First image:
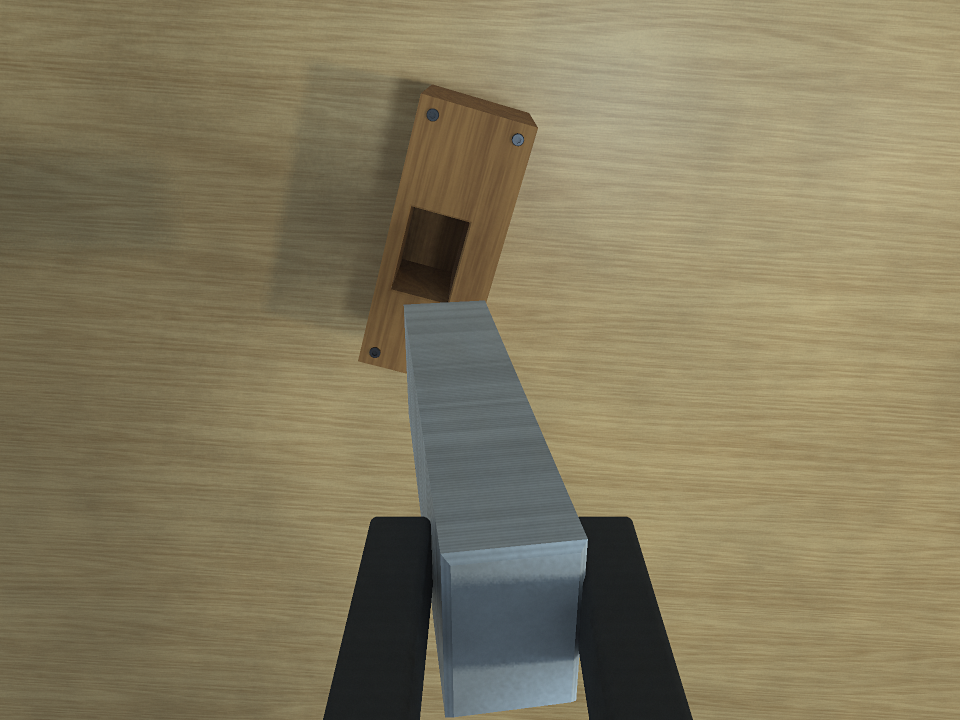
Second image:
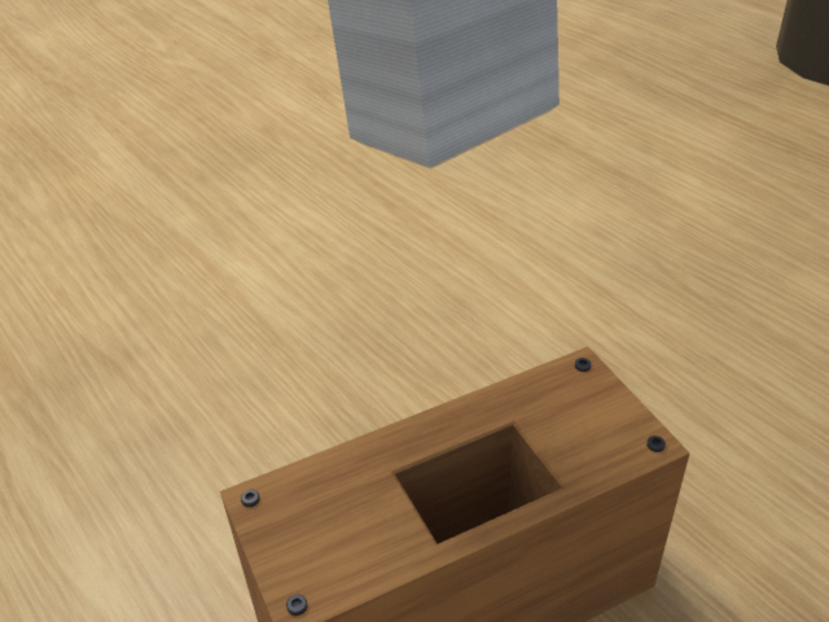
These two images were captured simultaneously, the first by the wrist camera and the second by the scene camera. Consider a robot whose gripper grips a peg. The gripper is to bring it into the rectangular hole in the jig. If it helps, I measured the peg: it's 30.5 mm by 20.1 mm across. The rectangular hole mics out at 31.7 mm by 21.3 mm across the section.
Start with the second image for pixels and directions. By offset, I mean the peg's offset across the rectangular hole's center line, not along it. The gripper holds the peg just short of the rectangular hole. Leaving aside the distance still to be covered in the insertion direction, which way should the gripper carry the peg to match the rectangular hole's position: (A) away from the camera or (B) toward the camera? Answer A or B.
B
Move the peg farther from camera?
No
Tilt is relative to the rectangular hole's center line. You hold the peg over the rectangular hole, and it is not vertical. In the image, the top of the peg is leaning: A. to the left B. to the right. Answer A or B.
A
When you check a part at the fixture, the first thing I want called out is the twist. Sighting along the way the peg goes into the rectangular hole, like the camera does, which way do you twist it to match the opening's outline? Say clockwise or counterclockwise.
clockwise
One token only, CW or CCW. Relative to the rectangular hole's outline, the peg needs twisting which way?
CW
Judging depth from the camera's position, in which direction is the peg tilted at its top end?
Away from the camera's position
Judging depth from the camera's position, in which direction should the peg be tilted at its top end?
Toward the camera's position
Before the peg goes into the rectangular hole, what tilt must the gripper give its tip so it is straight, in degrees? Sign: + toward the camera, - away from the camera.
-7°
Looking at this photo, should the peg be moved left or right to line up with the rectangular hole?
It should be moved right.
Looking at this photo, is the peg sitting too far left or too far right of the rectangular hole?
It's sitting too far left.
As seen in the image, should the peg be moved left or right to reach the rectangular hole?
Right
